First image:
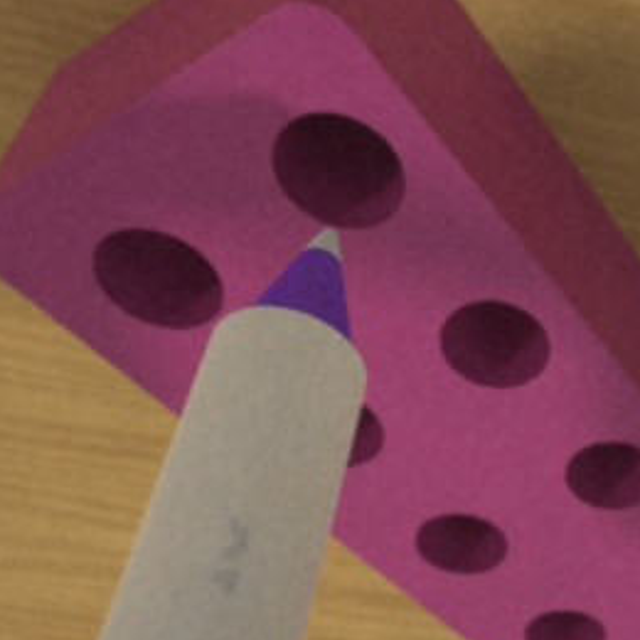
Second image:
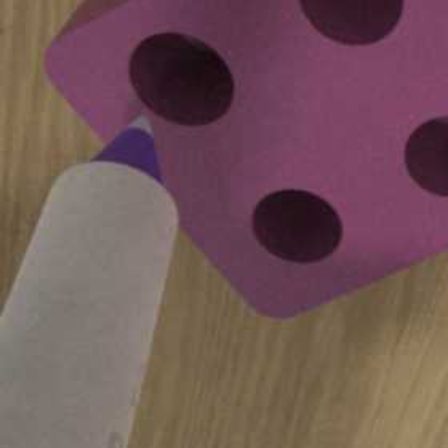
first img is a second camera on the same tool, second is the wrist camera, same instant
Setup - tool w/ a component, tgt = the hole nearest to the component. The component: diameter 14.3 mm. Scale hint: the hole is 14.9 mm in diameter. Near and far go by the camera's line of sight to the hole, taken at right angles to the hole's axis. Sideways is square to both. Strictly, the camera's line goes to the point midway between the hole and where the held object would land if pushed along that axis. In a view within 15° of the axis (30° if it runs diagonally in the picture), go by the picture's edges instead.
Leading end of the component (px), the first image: (330, 234)
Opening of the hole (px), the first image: (339, 173)
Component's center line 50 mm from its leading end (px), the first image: (214, 610)
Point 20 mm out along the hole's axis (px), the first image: (313, 273)
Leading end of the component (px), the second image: (143, 120)
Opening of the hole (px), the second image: (182, 80)
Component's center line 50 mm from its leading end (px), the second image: (60, 388)
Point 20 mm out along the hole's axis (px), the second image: (150, 148)
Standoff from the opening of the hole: 15.2 mm
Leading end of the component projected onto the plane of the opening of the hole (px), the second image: (168, 71)
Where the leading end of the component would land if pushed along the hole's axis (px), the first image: (348, 159)
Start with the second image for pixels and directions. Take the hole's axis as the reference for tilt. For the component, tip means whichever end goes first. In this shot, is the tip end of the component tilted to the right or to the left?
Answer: It's tilted to the left.
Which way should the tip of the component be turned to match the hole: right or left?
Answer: Right
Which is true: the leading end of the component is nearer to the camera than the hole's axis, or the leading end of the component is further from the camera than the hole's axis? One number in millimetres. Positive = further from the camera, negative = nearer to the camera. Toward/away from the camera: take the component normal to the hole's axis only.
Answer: -0.4
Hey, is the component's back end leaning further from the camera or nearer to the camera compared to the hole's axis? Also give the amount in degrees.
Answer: Further, 1°
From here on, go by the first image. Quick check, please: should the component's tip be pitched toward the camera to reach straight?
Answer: No
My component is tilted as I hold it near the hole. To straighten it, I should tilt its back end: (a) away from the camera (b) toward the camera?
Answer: b
